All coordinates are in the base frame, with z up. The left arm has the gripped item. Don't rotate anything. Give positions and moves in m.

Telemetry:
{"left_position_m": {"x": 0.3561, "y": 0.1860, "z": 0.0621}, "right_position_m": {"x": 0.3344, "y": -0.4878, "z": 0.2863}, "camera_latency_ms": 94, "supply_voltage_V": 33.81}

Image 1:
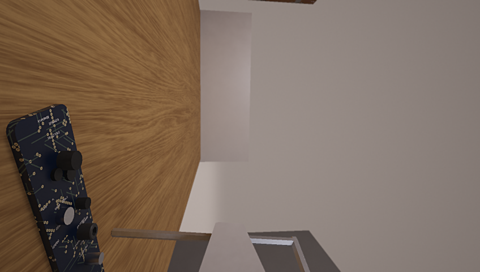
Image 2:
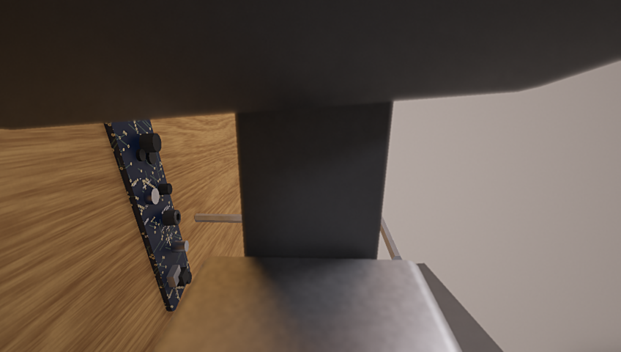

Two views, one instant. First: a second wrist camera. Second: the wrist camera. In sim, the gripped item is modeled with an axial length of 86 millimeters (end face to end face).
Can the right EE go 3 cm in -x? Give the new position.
{"x": 0.3044, "y": -0.4878, "z": 0.2863}
